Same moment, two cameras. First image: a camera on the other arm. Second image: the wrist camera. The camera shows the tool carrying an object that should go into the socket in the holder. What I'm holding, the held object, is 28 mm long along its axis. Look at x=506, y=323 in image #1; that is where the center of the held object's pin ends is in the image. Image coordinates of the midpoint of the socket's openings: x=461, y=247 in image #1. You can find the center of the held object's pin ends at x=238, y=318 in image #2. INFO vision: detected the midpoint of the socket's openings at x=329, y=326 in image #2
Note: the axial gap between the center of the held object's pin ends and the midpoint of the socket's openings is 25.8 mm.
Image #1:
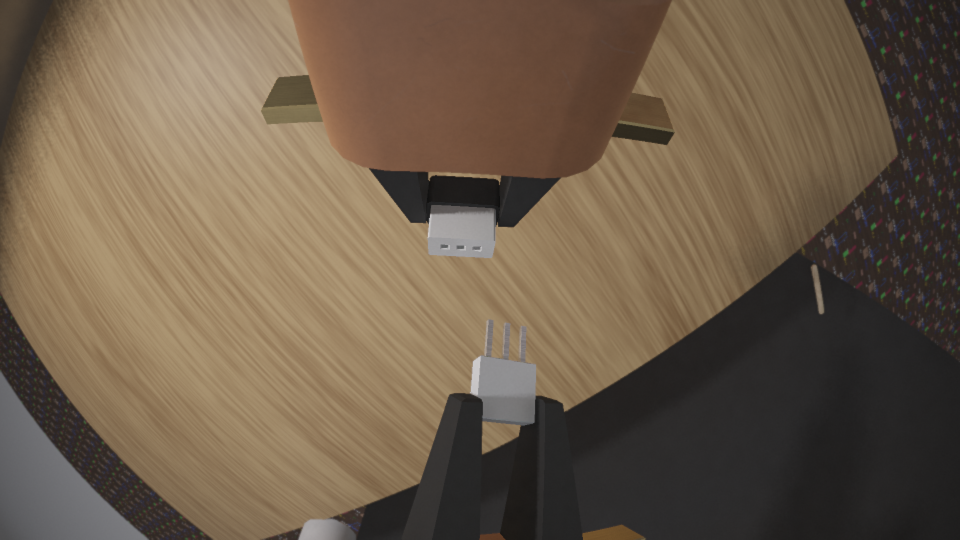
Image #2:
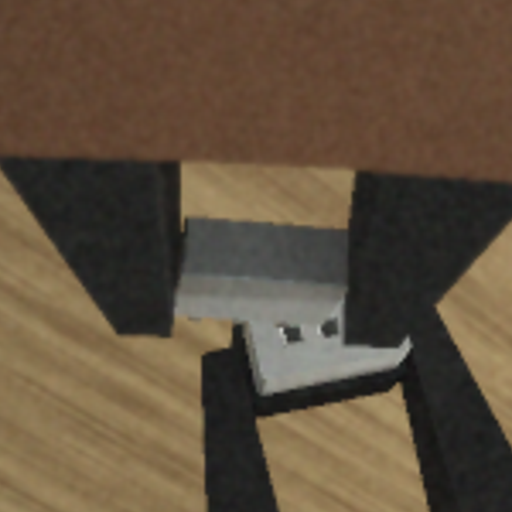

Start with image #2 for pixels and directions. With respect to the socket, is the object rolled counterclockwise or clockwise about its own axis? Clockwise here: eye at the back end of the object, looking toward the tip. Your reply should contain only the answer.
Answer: Clockwise
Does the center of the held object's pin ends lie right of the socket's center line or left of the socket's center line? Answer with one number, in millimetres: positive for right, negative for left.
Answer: -13.0
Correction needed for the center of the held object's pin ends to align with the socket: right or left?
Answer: Right
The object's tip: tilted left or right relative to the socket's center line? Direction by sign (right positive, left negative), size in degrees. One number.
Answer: -4
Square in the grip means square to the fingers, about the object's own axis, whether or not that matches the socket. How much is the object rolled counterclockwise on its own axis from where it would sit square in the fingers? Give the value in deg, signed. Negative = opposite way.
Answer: 0
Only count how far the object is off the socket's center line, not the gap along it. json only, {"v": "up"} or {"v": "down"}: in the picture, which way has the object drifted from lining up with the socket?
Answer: {"v": "down"}
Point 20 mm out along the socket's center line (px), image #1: x=458, y=306
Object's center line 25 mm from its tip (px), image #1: x=502, y=410
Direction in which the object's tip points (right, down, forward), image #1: [0.07, -0.87, 0.50]
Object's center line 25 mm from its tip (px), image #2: x=263, y=259
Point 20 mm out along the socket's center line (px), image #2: x=345, y=290
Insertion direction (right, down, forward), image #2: [-0.15, 0.08, 0.99]
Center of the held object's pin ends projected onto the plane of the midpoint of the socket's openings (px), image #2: x=232, y=362
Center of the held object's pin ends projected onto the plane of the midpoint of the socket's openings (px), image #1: x=505, y=246
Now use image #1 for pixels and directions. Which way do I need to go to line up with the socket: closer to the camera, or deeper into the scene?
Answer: Deeper into the scene.
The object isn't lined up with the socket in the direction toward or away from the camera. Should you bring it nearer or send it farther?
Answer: Farther
